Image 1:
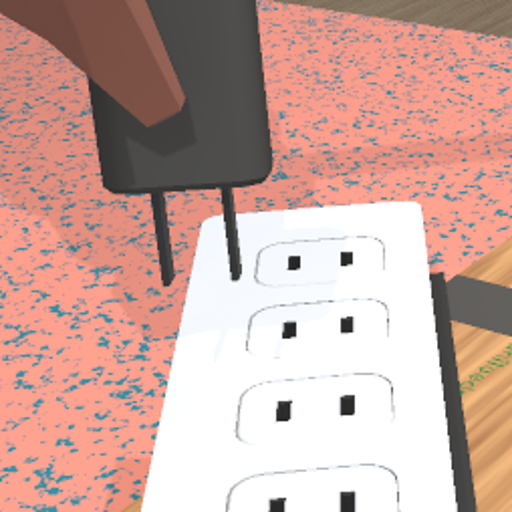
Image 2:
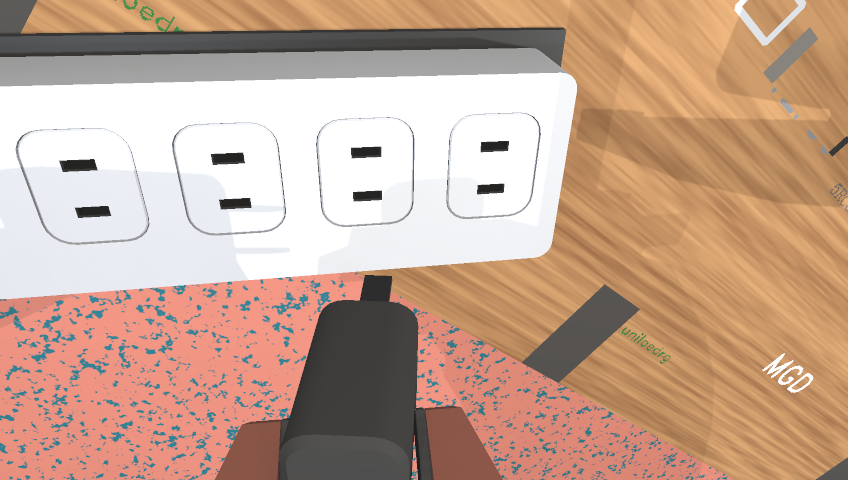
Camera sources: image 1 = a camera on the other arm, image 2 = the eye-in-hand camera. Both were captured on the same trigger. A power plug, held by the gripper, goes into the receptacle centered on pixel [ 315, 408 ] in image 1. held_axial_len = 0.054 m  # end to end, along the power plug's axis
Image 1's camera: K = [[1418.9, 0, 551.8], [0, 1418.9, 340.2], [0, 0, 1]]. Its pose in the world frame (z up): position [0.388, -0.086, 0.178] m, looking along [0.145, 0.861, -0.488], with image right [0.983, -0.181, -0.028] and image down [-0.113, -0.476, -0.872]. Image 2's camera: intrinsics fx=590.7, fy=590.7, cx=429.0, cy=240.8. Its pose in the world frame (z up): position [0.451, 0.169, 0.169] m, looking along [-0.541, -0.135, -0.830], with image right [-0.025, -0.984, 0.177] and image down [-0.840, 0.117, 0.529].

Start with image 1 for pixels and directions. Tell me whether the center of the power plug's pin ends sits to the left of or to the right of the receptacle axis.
Left
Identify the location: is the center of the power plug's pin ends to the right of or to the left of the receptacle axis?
Left
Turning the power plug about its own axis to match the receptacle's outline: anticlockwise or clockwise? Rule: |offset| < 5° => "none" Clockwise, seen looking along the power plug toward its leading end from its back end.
none
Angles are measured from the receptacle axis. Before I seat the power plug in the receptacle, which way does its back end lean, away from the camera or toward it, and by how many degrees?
Away from the camera, by 12 degrees.
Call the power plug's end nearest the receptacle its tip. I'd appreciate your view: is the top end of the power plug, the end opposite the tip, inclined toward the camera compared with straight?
No
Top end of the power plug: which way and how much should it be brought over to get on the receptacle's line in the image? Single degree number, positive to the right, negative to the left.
-2°
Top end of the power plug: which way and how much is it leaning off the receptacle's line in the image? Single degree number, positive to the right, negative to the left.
2°
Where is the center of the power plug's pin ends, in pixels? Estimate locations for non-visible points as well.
[203, 280]
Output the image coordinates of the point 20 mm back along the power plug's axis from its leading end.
[190, 176]
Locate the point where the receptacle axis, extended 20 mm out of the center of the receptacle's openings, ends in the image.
[304, 320]
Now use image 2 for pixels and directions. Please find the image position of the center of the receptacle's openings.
[366, 174]
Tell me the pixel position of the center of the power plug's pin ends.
[379, 299]
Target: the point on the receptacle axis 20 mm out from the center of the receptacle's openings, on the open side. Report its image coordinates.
[374, 211]
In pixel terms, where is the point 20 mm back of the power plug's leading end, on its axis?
[369, 357]
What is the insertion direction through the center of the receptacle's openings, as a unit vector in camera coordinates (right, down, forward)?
[-0.18, -0.53, 0.83]
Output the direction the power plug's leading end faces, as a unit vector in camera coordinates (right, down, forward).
[0.03, -0.53, 0.85]
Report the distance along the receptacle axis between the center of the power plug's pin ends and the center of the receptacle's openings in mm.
30.4 mm
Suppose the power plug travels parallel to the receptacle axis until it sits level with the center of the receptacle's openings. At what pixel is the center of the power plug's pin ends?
[367, 232]
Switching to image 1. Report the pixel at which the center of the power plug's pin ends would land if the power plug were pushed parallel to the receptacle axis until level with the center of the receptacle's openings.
[225, 415]
